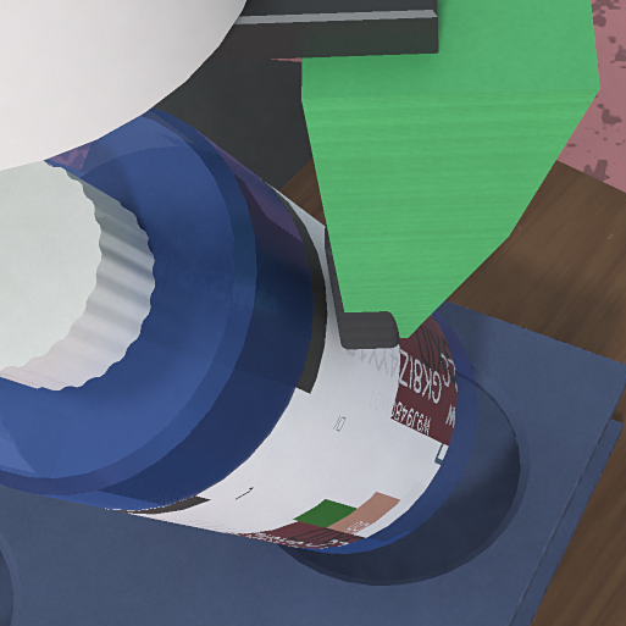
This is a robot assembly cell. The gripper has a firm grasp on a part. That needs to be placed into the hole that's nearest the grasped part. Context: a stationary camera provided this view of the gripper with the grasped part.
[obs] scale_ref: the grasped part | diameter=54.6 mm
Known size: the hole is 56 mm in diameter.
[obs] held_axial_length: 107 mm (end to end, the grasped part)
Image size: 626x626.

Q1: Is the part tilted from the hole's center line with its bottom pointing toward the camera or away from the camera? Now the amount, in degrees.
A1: Away, 20°
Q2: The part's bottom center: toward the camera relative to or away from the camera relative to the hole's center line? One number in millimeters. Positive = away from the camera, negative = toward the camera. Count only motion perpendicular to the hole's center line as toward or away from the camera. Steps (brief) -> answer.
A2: Bottom at (350, 418), hole at (387, 457)
Gap along the axis ≈ 16.4 mm
Pushed straight in, it lands at (356, 461)
Its miss has a component of 0.4 px toward the camera
Scale that way ≈ 4.01 px/mm
Offset = 0.4 / 4.01 = 0.1 mm
Answer: -0.1
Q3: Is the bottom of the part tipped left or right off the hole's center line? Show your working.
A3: Bottom at (350, 418)
50 mm back along its center line: (229, 363)
If it were straight, that would be at (328, 251)
The difference has a component of 110.2 px left
At about 6.05 px/mm, that's 110.2 / 6.05 = 18.2 mm
Its top leans asin(18.2 / 50) = 21° that way, so its bottom points right
Answer: Right
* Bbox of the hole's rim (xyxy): [256, 351, 520, 576]
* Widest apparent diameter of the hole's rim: 265 px
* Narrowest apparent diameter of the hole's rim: 223 px
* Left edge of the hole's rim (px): (255, 473)
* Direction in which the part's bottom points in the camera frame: [0.34, 0.17, 0.93]
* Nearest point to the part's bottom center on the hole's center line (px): (383, 414)
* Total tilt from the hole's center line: 29°
